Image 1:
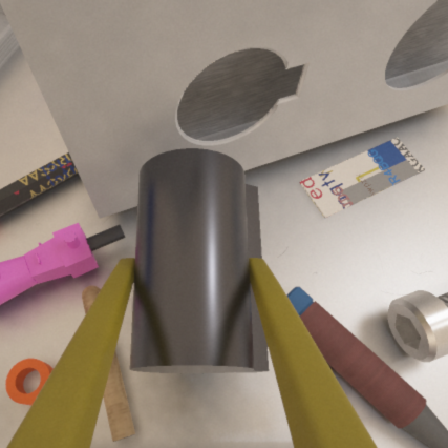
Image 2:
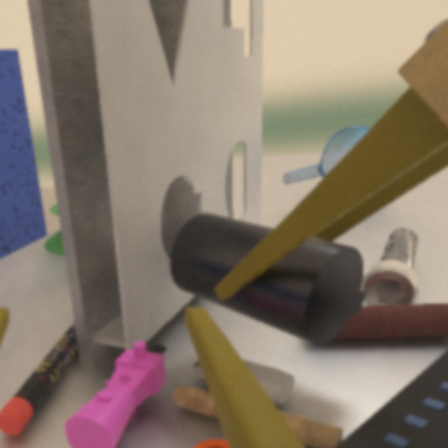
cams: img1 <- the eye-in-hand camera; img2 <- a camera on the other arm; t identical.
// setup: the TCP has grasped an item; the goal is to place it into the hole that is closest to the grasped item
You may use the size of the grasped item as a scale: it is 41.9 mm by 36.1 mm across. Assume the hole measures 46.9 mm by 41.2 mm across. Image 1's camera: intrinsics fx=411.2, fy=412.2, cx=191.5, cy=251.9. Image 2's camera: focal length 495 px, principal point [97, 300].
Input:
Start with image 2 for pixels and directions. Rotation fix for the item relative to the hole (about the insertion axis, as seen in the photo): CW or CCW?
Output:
CCW

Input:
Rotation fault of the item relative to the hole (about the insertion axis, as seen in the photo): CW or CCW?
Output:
CW

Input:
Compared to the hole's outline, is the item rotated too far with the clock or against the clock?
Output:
with

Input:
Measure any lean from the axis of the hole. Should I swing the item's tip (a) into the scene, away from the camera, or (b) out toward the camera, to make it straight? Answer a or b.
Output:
b

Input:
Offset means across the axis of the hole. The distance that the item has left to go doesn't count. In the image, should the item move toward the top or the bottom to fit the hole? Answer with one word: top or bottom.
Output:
top

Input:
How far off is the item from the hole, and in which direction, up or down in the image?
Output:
15 mm down

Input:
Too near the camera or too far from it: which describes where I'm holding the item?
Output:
Too near the camera.

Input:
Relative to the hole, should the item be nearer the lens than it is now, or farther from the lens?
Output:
Farther

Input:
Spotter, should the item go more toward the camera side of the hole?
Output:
No

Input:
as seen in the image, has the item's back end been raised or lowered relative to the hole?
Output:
it's been lowered.

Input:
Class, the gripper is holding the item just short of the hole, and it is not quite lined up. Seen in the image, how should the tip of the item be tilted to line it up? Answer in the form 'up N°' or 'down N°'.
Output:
down 10°

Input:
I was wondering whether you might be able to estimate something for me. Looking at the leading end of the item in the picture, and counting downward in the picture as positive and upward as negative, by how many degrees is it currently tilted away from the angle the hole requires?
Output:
-10°
